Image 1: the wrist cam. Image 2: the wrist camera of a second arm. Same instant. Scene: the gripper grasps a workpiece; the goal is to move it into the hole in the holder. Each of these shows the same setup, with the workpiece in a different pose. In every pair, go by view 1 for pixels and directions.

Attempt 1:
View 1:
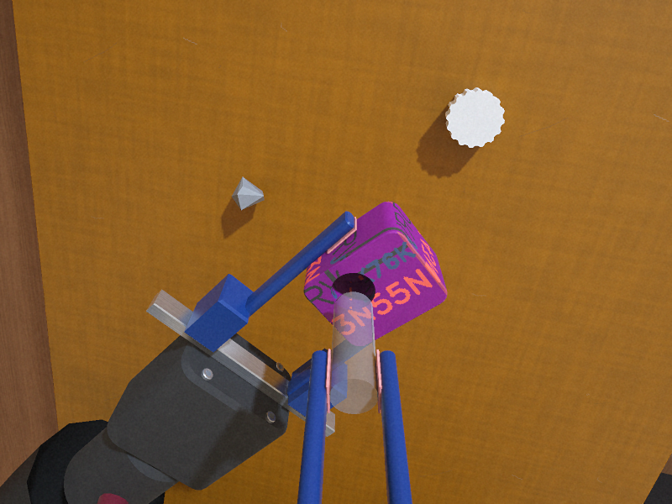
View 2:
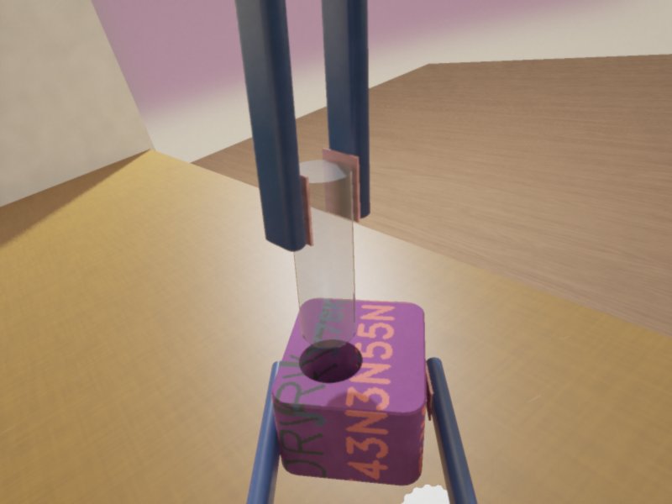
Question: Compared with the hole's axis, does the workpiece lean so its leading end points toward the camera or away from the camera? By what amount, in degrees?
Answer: 0°
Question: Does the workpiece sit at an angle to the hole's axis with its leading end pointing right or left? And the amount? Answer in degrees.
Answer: 0°
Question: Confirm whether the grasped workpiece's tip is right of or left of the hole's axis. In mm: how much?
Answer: 0.0 mm

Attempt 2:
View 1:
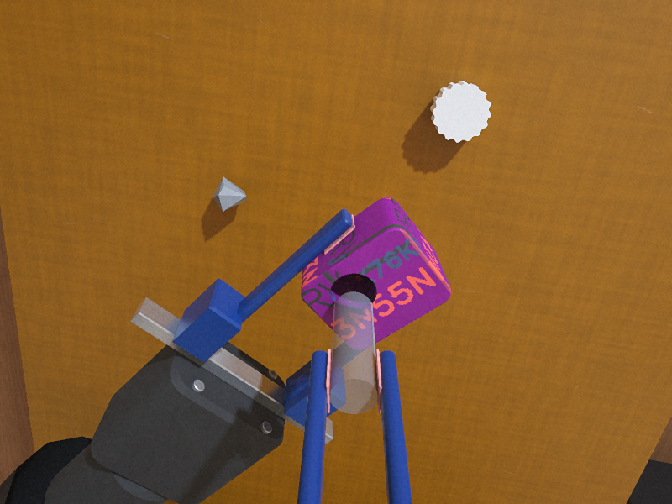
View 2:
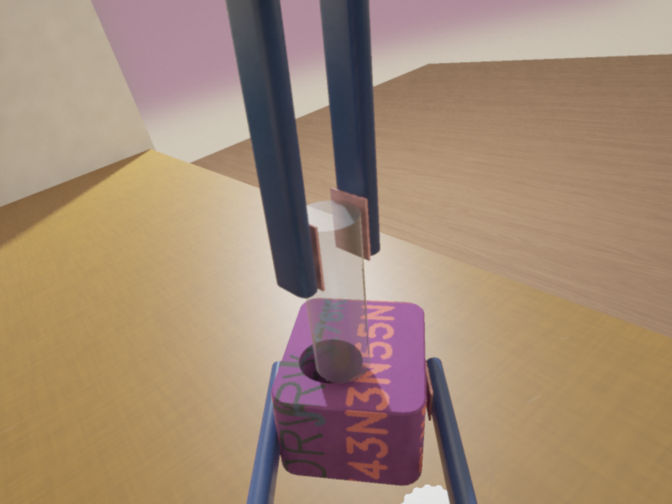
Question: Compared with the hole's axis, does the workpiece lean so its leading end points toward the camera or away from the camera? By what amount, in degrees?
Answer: 0°
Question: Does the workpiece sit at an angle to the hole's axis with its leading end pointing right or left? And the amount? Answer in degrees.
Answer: 3° right
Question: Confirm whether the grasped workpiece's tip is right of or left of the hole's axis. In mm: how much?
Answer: 0.5 mm left
